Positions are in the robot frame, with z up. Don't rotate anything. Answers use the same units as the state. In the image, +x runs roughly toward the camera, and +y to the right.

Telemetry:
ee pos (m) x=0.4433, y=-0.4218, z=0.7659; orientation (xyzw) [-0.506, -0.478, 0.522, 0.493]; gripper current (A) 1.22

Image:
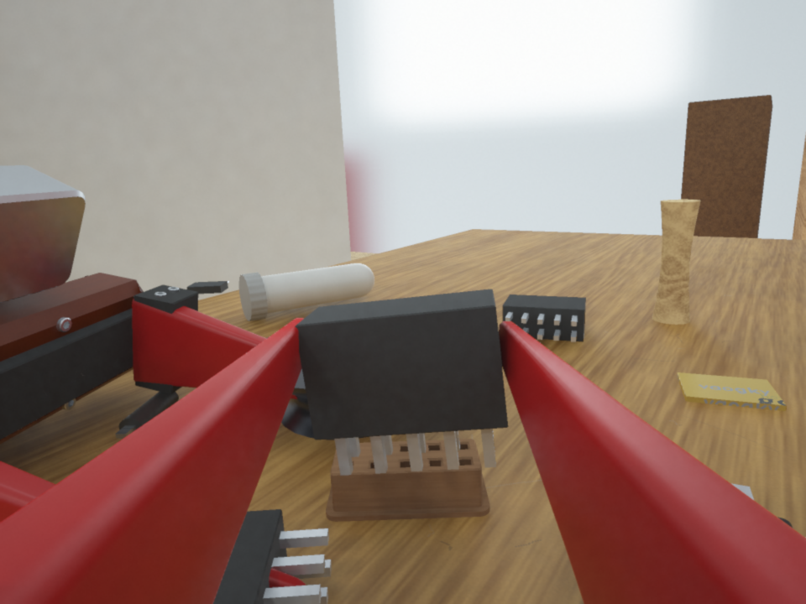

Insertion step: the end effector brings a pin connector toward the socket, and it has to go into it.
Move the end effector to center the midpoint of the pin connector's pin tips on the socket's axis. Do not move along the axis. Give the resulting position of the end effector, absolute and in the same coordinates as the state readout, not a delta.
x=0.4200, y=-0.4254, z=0.7659
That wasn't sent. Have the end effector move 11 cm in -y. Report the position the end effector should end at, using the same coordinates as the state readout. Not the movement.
x=0.4433, y=-0.5318, z=0.7659
